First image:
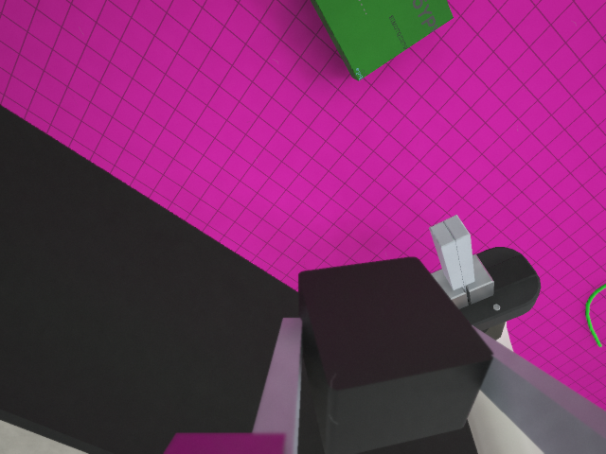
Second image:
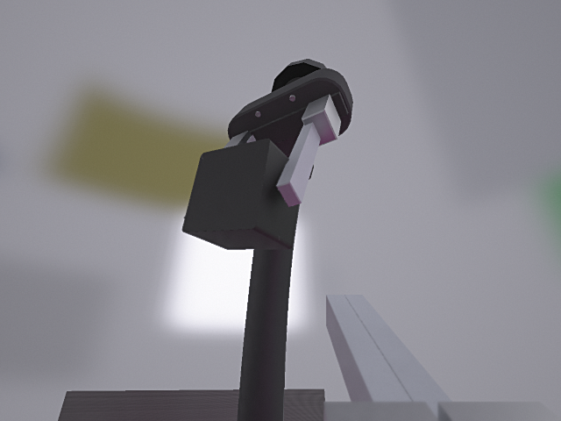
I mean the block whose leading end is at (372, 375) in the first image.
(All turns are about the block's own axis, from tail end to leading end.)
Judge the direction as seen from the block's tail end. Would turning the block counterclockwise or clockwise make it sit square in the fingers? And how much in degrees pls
clockwise, 12 degrees
